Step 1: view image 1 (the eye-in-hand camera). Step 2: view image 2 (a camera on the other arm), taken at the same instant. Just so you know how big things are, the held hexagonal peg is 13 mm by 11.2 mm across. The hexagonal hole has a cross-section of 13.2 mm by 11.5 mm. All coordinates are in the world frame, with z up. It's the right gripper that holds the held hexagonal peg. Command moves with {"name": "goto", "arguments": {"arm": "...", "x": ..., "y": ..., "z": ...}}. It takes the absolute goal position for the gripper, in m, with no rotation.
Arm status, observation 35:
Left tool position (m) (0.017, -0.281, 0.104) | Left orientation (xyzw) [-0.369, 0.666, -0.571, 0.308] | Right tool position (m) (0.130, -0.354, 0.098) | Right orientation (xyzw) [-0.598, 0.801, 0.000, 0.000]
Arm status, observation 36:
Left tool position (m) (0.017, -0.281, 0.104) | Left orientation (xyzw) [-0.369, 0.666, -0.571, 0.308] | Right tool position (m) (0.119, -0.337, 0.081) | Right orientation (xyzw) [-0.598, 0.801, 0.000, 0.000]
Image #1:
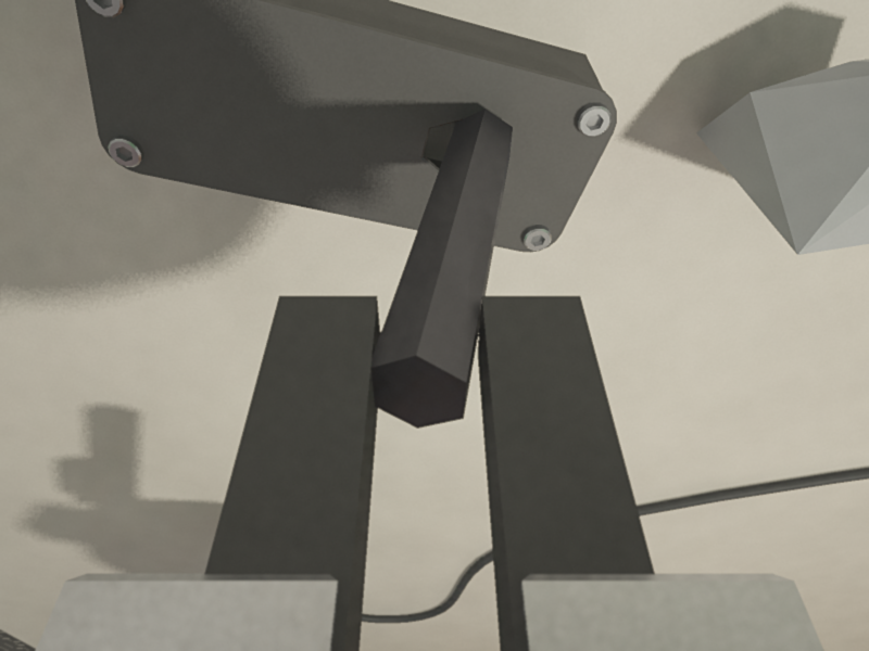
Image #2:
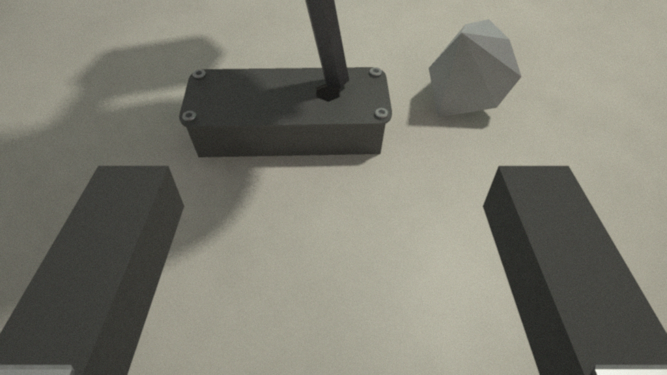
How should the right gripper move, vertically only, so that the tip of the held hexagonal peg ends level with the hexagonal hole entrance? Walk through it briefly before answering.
Now at (0.119, -0.337, 0.081)
Move by (0.000, 0.000, -0.003)
x: 0.119 + 0.000 = 0.119
y: -0.337 + 0.000 = -0.337
z: 0.081 - 0.003 = 0.078
Answer: {"name": "goto", "arguments": {"arm": "right", "x": 0.119, "y": -0.337, "z": 0.078}}
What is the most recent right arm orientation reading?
[-0.598, 0.801, 0.000, 0.000]
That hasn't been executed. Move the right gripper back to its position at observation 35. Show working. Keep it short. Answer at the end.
Now at (0.119, -0.337, 0.081)
Move by (0.011, -0.017, 0.017)
x: 0.119 + 0.011 = 0.130
y: -0.337 - 0.017 = -0.354
z: 0.081 + 0.017 = 0.098
Answer: {"name": "goto", "arguments": {"arm": "right", "x": 0.130, "y": -0.354, "z": 0.098}}
